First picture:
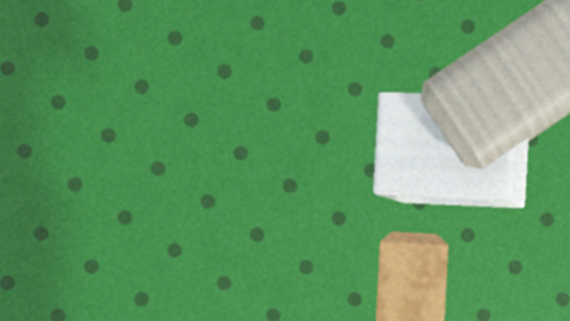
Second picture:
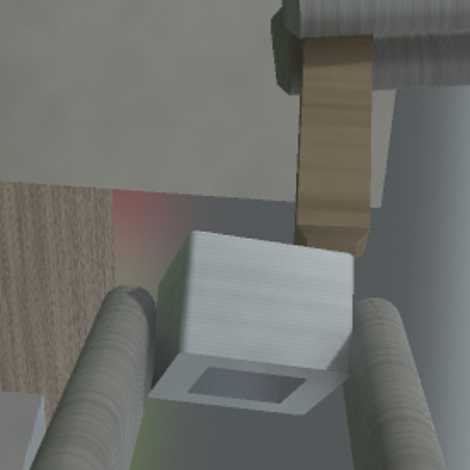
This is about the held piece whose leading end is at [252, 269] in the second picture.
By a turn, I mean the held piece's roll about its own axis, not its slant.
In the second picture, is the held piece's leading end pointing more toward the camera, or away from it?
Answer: away
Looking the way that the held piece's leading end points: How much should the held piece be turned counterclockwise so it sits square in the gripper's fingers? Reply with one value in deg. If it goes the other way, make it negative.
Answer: 14
